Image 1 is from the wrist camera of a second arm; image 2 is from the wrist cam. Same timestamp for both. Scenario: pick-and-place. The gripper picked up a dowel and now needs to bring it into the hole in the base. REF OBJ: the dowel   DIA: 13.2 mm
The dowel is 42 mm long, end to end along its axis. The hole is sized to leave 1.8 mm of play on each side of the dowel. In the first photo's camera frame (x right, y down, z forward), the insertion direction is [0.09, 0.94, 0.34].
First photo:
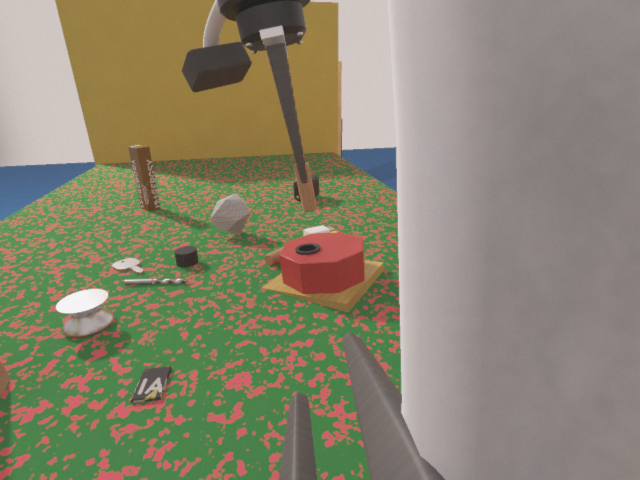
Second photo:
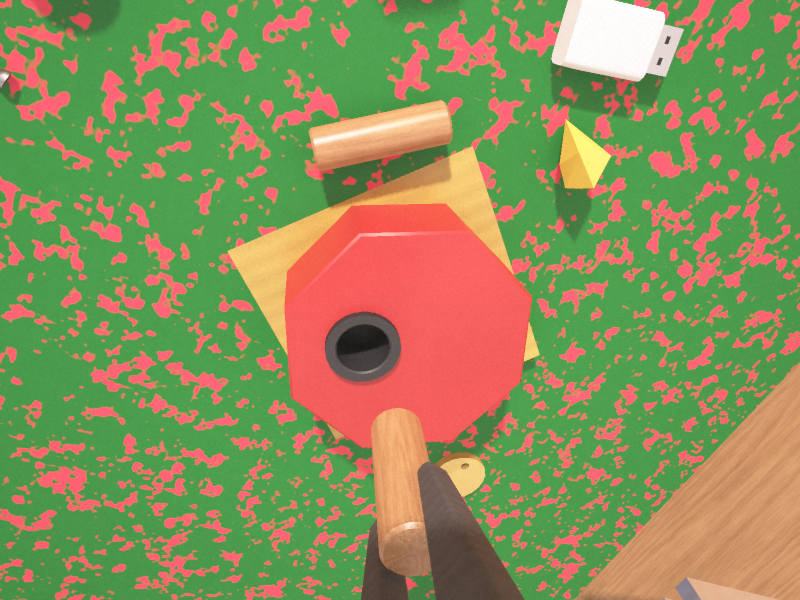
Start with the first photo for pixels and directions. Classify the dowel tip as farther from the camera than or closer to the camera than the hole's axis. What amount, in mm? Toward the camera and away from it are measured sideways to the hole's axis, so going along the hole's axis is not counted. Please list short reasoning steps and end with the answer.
The first photo: tip at (310, 210), hole at (307, 247)
The second photo: tip at (396, 428), hole at (363, 349)
Let g be the gap along the axis, d the offset away from the first photo's camera, and s the offset to the right in the first photo
s ≈ 6.1 mm
In the first photo it looks 33.7 mm out along the axis: 0.93 g + 0.36 d = 33.7
In the second photo it looks 21.7 mm out along the axis: 0.51 g - 0.62 d + 0.6 s = 21.7
Solving: g = 36.0 mm, d = 0.5 mm
Final answer: 0.5 mm farther

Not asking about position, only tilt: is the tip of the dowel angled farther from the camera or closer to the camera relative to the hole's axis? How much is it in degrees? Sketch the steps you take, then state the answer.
If it were straight, the dowel would be seen about 75° from end-on
It's seen about 77° from end-on
Its back end leans 77 - 75 = 2° farther from the camera, so its tip points closer to the camera
Final answer: 2 degrees closer

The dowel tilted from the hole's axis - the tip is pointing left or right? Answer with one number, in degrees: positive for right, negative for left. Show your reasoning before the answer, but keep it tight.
Tip at (310, 210)
20 mm back along its center line: (305, 188)
If it were straight, that would be at (308, 188)
The difference has a component of 2.3 px left
At about 1.12 px/mm, that's 2.3 / 1.12 = 2.1 mm
Its back end leans asin(2.1 / 20) = 6° that way, so its tip points right
Final answer: 6

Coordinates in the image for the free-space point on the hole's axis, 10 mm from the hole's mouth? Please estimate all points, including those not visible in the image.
(306, 237)

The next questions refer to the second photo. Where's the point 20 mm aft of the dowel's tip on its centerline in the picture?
(403, 477)

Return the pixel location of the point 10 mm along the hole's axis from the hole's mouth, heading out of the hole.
(366, 366)

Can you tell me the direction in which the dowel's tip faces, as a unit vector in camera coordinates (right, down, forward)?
[-0.09, -0.34, 0.93]

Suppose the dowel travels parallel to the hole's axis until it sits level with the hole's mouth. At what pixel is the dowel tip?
(379, 357)

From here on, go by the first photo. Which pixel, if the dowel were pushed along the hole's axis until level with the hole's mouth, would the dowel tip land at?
(314, 246)

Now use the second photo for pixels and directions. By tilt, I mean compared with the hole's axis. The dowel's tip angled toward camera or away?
away

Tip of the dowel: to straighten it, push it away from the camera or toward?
Toward
